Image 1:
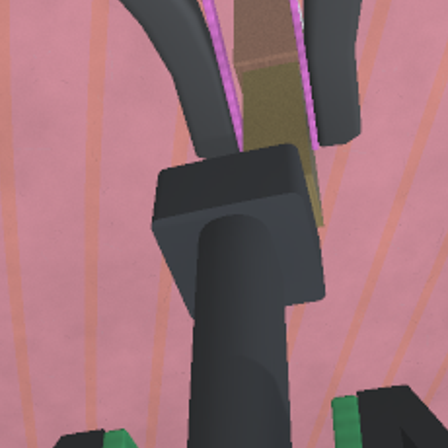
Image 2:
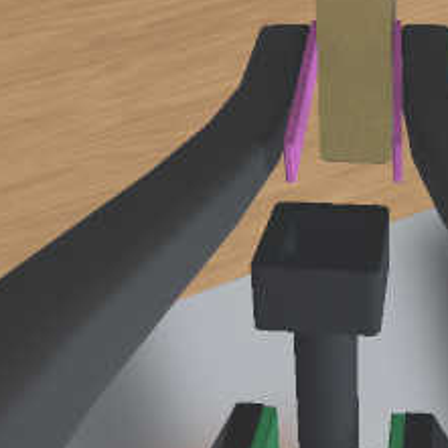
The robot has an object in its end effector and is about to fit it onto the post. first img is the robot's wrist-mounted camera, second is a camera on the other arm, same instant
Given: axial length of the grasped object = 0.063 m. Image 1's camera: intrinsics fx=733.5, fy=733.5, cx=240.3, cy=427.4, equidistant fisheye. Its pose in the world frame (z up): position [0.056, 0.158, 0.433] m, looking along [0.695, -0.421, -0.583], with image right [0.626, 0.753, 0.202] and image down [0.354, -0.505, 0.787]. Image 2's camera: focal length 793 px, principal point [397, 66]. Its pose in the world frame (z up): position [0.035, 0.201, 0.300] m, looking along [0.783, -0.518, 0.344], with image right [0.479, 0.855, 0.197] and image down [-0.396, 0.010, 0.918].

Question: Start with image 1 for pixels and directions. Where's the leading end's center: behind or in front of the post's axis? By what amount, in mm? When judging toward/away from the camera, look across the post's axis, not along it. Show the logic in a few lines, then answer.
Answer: Image 1: leading end at [242, 208], post at [284, 211]
Image 2: leading end at [324, 233], post at [359, 150]
Let g be the gap along the axis, d the offset away from image 1's camera, and s the offset to the right in image 1
s ≈ -5.7 mm
In image 1 it looks -0.7 mm out along the axis: 0.63 g + 0.78 d + 0.03 s = -0.7
In image 2 it looks 11.7 mm out along the axis: 0.89 g - 0.45 d - 0.04 s = 11.7
Solving: g = 8.9 mm, d = -7.9 mm
=> 7.9 mm in front
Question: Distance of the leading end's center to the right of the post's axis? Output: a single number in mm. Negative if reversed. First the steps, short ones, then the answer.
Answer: Leading end at [242, 208], post at [284, 211]
Gap along the axis ≈ 8.9 mm
Pushed straight on, it lands at [242, 168]
Its miss has a component of 40.9 px to the left
Scale that way ≈ 7.16 px/mm
Offset = 40.9 / 7.16 = 5.7 mm
=> -5.7
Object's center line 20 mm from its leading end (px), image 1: [242, 322]
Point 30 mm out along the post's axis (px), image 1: [294, 374]
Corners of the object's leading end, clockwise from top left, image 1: [155, 169], [296, 140], [321, 245], [196, 268]
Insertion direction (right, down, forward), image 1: [0.00, -0.83, 0.56]
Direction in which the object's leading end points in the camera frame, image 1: [0.00, -0.83, 0.56]
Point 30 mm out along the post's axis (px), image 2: [360, 317]
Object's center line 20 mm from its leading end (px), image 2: [327, 348]
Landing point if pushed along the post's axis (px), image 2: [322, 178]
